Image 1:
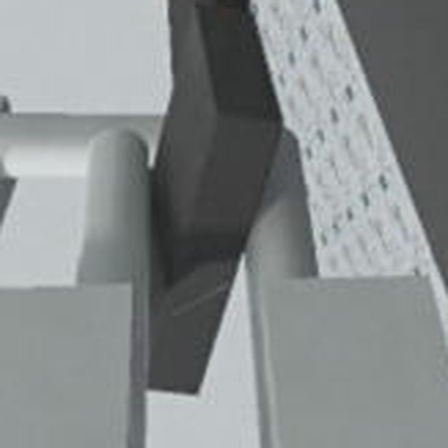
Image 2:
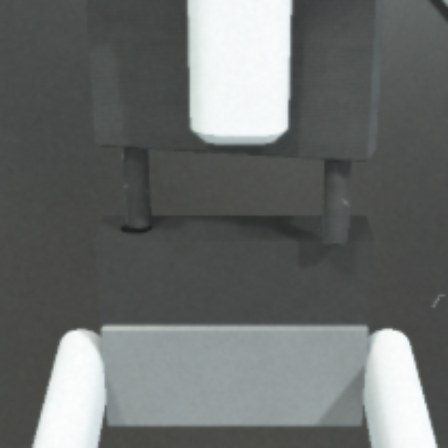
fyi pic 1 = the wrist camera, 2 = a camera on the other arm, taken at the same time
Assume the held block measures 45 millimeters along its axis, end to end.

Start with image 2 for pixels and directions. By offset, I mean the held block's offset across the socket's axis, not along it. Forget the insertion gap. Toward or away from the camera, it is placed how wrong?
Too much toward the camera
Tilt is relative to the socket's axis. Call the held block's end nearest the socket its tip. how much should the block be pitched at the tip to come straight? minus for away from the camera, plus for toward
-4°
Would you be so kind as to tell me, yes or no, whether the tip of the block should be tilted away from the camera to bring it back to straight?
Yes
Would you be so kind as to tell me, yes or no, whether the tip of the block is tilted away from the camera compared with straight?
No
